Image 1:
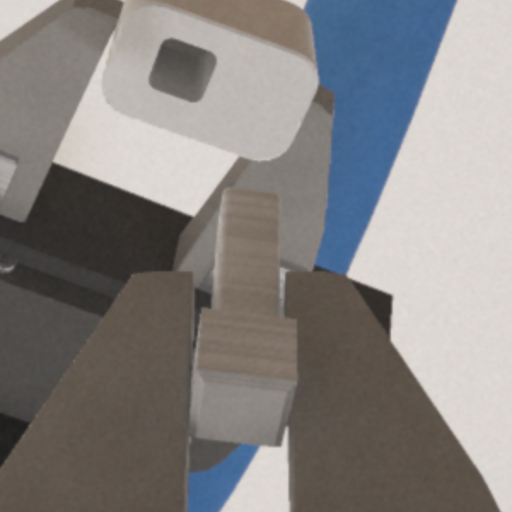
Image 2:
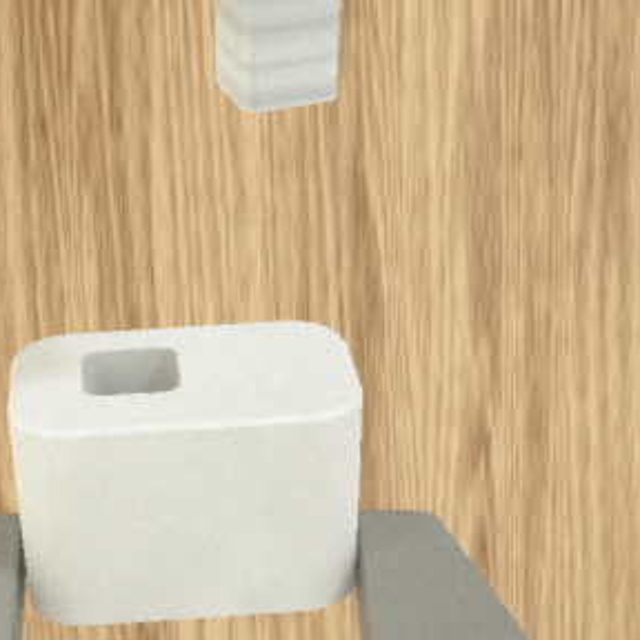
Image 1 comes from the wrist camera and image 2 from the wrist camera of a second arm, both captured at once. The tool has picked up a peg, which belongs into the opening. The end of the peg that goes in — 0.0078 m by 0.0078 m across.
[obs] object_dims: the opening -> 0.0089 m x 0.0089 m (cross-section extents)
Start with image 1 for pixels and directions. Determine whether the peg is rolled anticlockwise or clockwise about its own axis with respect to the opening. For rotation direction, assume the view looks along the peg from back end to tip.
anticlockwise
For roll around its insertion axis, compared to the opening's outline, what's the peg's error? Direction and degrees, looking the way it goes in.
Counterclockwise 14°
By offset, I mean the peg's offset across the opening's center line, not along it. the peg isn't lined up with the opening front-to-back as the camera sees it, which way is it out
back, away from the camera
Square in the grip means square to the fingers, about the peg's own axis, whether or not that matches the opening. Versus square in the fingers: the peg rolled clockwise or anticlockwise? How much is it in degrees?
8° clockwise
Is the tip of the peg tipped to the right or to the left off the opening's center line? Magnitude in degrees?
1° right
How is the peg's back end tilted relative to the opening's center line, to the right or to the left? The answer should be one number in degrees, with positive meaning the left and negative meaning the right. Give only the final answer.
1
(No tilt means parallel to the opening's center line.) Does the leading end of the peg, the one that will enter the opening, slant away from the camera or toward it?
toward
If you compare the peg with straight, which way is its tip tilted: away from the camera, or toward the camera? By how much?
Toward the camera, 6 degrees
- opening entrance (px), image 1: (182, 70)
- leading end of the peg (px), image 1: (248, 213)
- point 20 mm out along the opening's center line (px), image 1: (175, 131)
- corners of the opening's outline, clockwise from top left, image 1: (164, 34), (220, 54), (199, 105), (145, 86)
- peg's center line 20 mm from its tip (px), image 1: (244, 312)
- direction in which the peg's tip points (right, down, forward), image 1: [0.08, -0.64, 0.76]
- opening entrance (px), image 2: (130, 371)
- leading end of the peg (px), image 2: (275, 87)
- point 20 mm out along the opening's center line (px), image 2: (117, 156)
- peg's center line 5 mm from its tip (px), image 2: (276, 24)
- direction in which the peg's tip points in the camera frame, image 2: [0.03, 0.77, 0.64]
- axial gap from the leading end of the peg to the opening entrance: 26.4 mm
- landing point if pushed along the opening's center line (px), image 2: (275, 387)
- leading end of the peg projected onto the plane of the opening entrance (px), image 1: (248, 125)
